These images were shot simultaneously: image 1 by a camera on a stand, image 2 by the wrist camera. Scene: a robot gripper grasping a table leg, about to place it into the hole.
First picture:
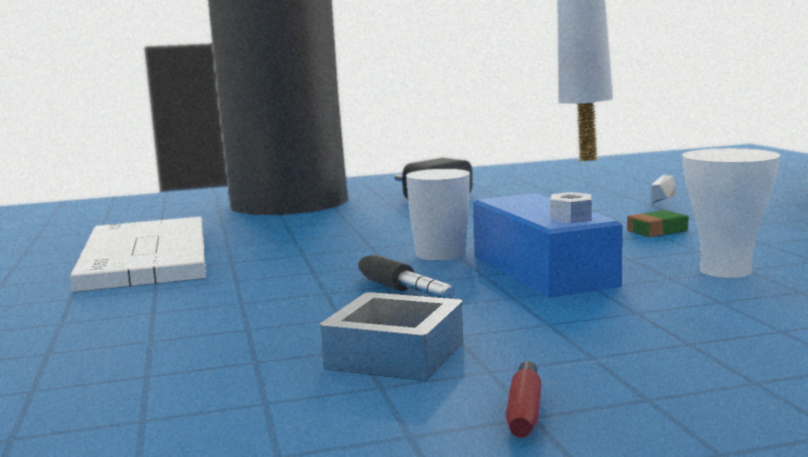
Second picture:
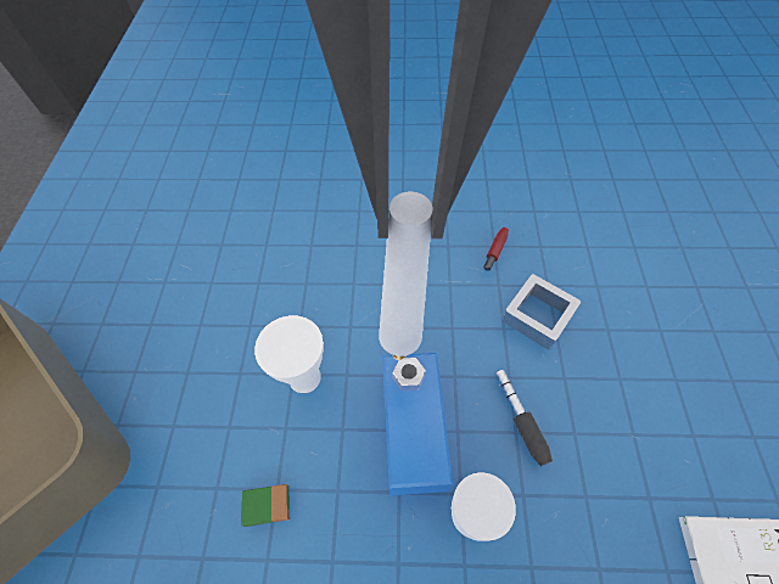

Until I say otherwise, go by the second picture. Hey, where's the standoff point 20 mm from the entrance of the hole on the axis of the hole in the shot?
(409, 356)
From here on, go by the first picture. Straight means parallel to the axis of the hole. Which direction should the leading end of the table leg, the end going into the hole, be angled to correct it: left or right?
left
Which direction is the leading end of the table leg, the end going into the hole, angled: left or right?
right
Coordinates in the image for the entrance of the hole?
(571, 196)
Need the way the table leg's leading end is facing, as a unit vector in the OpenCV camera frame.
[0.09, 0.98, 0.20]
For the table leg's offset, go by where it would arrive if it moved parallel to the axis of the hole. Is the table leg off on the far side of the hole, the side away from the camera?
No
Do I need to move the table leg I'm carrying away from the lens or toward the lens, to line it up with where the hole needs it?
I need to move it away from the lens.
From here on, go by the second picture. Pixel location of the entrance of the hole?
(409, 371)
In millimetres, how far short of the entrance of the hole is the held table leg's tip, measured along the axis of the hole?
15 mm
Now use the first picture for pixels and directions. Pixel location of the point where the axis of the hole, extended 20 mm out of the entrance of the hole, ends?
(571, 146)
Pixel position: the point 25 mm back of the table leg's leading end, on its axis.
(585, 96)
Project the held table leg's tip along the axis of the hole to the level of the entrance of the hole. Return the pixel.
(588, 196)
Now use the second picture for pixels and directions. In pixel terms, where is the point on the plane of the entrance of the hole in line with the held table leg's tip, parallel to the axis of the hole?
(399, 364)
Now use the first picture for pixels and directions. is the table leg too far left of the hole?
no
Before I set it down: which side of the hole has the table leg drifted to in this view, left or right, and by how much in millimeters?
Right, 7 millimeters
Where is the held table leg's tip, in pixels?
(588, 160)
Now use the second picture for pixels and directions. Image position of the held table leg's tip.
(399, 353)
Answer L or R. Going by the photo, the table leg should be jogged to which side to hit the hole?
R
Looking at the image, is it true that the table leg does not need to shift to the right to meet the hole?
No
